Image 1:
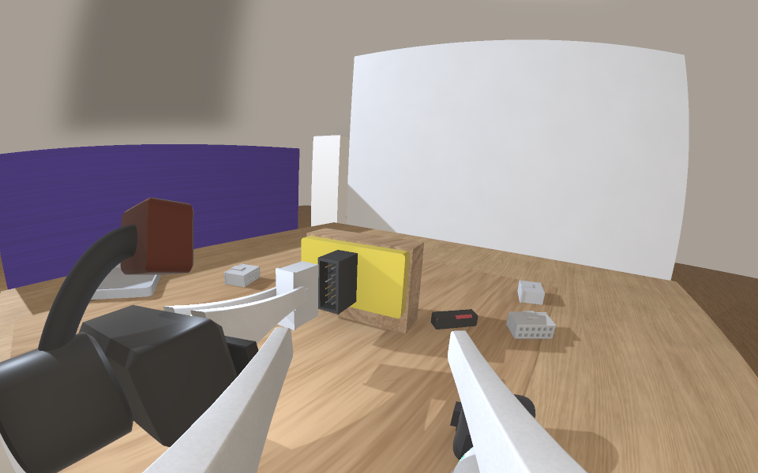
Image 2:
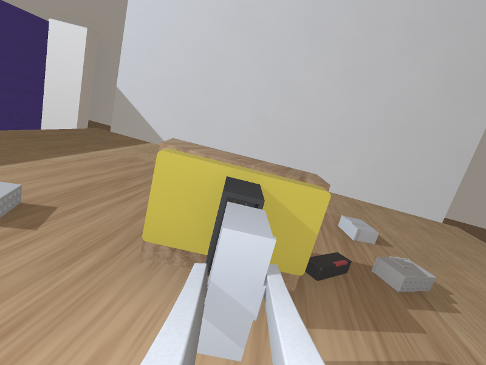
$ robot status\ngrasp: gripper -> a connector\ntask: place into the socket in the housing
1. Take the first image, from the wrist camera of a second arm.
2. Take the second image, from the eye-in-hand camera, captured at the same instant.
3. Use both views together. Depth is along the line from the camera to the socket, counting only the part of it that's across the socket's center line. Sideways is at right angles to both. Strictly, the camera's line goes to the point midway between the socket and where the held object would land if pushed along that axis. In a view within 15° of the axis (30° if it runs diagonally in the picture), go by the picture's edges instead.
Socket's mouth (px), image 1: (327, 286)
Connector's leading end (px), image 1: (310, 288)
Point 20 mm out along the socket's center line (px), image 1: (312, 294)
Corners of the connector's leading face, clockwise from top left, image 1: (302, 261), (318, 264), (318, 315), (302, 310)
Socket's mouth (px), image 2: (232, 239)
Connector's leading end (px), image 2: (234, 252)
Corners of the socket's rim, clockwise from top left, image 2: (227, 196), (259, 204), (238, 278), (208, 272)
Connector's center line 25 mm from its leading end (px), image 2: (232, 291)
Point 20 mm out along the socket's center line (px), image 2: (231, 261)
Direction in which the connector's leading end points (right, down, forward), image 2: [-0.01, -0.21, 0.98]
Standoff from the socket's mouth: 23 mm
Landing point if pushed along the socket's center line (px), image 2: (234, 228)
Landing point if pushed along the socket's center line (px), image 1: (327, 279)
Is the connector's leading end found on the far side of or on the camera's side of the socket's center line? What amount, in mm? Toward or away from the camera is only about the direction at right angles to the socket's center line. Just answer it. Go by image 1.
Camera's side, 3 mm
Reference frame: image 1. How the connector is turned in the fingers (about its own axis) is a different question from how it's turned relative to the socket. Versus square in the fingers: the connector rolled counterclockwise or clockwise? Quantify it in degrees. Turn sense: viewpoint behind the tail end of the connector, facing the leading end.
Clockwise, 13 degrees
